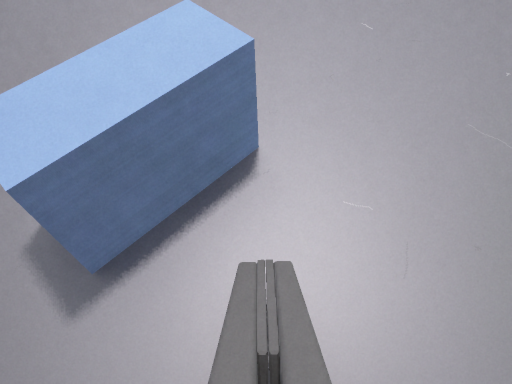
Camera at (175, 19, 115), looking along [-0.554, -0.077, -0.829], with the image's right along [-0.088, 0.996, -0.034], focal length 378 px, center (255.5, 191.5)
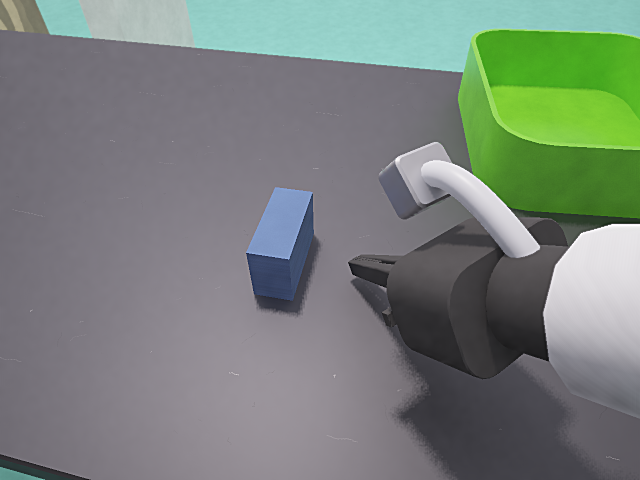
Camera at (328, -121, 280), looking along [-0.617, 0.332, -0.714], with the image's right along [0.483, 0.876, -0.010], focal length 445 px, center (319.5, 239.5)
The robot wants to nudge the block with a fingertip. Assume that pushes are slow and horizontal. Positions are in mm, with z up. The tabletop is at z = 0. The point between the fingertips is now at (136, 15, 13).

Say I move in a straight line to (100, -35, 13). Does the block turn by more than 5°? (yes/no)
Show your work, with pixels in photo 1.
The push goes from (265, 277) to (127, 167).
In photo 1, it goes mostly left.
The center of mass is at (139, 135). Projected to the push's height, it's at (149, 157).
The push's line passes below the center of mass.
Pushing left, below the center of mass, turns it clockwise.
Answer: yes
